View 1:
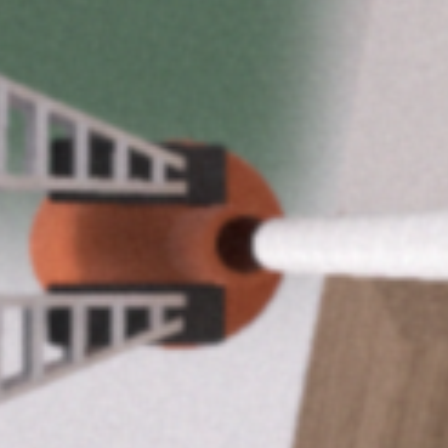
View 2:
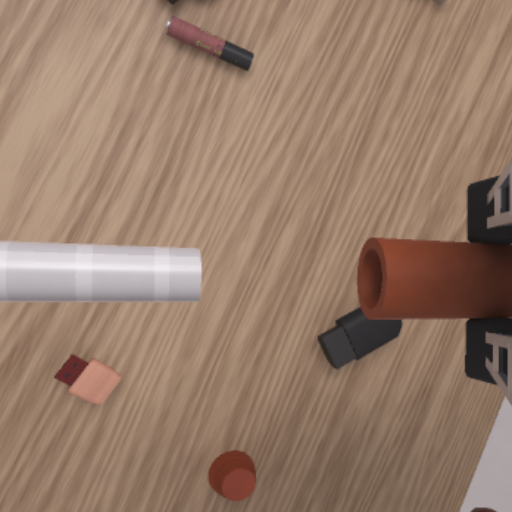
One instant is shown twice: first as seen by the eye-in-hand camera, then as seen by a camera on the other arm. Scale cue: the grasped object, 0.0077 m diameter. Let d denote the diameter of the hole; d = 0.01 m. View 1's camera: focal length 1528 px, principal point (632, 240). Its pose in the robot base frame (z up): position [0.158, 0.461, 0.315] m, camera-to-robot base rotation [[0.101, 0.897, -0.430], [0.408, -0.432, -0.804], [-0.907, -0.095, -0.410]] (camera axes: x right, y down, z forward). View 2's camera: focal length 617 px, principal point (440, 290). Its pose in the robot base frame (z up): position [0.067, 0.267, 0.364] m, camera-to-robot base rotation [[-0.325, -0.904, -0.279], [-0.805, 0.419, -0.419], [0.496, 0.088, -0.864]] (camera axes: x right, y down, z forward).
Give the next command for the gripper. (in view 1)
It's lined up and straight, so guide it straight in.
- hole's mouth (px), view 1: (245, 244)
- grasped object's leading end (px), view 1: (280, 244)
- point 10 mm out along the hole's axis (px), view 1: (259, 244)
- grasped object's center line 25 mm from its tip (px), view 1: (326, 243)
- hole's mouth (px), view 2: (371, 278)
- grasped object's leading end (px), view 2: (198, 275)
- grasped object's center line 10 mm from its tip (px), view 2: (120, 273)
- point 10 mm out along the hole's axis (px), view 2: (311, 277)
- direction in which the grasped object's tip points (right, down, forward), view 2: [0.89, 0.01, 0.46]
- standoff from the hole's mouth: 26.8 mm
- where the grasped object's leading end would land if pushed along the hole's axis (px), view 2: (372, 278)
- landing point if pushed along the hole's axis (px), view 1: (240, 244)
